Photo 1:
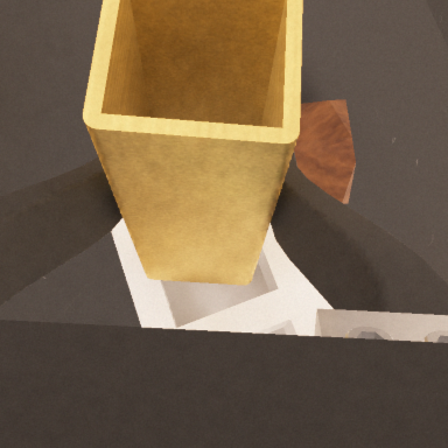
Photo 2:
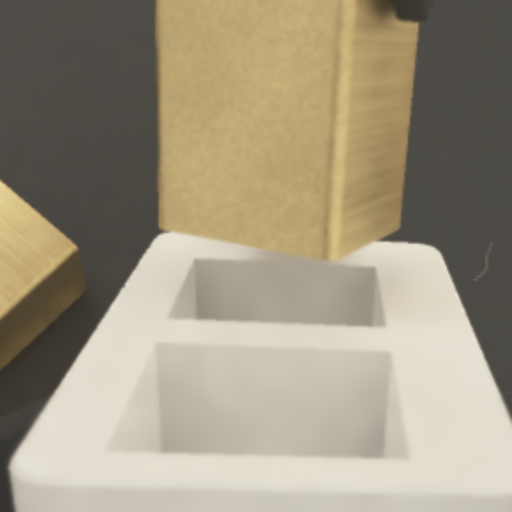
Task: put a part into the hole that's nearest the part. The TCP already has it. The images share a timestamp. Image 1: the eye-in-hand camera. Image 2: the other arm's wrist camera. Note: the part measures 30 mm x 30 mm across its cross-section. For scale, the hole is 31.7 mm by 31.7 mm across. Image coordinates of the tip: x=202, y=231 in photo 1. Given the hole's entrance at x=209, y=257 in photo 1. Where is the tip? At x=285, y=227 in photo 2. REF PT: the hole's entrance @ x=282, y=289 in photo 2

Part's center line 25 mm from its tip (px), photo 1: x=202, y=201
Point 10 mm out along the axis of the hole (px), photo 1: x=209, y=249
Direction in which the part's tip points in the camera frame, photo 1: [-0.09, 0.38, 0.92]
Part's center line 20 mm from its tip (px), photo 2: x=291, y=97
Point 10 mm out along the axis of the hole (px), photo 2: x=283, y=228
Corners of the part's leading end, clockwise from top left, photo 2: x=153, y=228, x=247, y=200, x=402, y=227, x=333, y=262
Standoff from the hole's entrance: 8.5 mm
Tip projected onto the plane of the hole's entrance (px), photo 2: x=285, y=278
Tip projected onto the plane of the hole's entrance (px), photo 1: x=203, y=238
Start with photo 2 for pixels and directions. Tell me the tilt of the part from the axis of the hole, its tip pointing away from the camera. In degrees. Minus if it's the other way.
-1
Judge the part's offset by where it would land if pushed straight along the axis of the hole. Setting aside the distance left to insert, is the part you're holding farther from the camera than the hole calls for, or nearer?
Farther
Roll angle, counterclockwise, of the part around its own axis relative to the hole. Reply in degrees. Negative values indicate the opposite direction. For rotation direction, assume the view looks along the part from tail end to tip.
-24
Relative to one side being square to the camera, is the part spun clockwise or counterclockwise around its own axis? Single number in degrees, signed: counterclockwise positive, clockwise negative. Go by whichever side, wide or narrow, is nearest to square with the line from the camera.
-26
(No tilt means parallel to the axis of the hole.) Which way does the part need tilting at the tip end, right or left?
Right
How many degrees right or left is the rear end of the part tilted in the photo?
2° right.
